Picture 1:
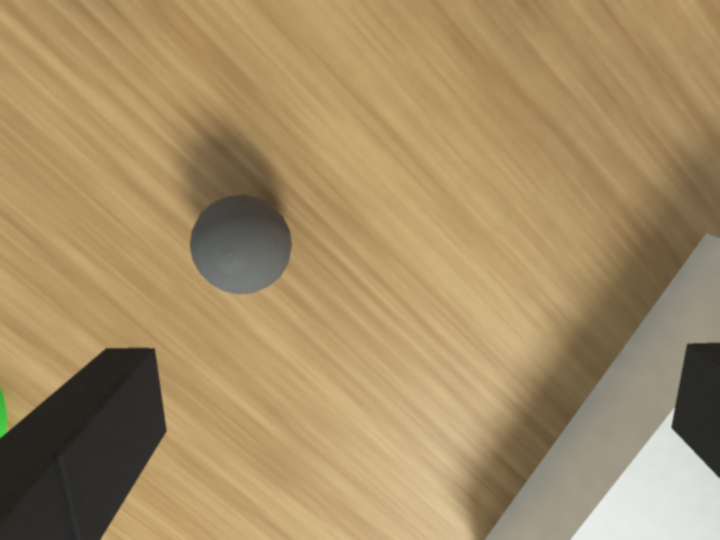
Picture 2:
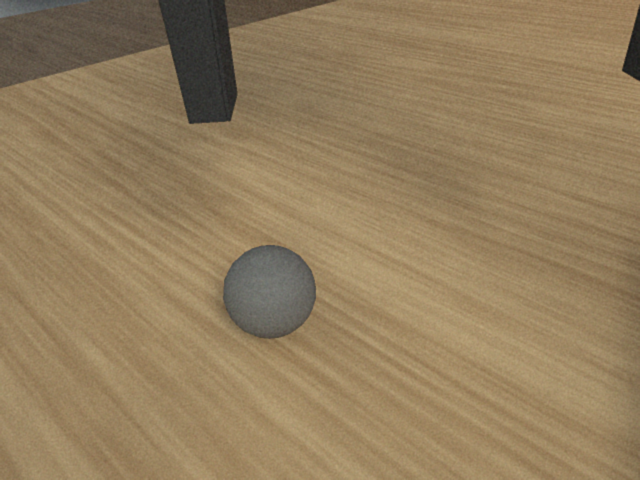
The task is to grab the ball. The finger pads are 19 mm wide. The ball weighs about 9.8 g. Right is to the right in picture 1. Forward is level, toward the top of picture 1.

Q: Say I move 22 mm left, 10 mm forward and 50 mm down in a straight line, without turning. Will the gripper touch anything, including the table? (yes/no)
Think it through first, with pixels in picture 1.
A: Path of the gripper's tip: [418, 388] to [322, 266]
Height above the table: 85 mm to 36 mm
Nothing is in the way.
Answer: no
